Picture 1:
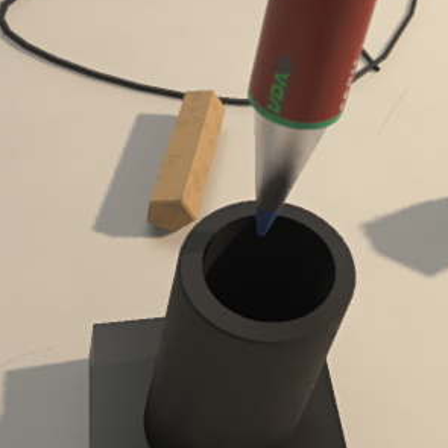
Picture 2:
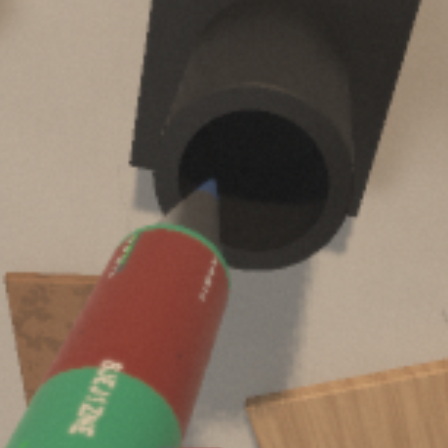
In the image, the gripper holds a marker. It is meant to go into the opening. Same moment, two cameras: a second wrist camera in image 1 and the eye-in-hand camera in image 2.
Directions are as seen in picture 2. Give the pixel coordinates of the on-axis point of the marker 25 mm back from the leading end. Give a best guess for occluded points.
(175, 267)
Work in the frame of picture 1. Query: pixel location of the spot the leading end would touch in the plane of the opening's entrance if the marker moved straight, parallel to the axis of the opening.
(259, 237)
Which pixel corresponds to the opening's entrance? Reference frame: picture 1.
(271, 265)
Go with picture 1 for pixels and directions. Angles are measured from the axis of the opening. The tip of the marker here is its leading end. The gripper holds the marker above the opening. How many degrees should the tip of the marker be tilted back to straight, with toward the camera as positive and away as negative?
-4°
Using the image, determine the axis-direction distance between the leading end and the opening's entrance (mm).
1.1
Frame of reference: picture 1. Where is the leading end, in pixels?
(261, 233)
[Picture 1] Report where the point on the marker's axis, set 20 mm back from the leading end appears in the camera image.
(285, 140)
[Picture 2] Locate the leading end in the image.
(211, 184)
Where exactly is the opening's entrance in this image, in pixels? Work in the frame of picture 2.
(253, 184)
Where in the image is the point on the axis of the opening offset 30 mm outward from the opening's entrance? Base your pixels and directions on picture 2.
(237, 291)
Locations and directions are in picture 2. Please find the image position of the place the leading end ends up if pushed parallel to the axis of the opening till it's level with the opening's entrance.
(212, 181)
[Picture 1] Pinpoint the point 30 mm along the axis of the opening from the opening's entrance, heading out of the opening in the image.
(314, 131)
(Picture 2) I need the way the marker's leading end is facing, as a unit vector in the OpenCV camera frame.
[0.08, -0.57, 0.81]
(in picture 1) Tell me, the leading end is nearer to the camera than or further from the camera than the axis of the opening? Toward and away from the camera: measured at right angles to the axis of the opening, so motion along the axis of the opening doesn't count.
further
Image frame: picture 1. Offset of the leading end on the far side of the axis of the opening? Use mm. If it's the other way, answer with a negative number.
4.9
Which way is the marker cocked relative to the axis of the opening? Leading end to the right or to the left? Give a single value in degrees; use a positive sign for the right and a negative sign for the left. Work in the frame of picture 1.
2
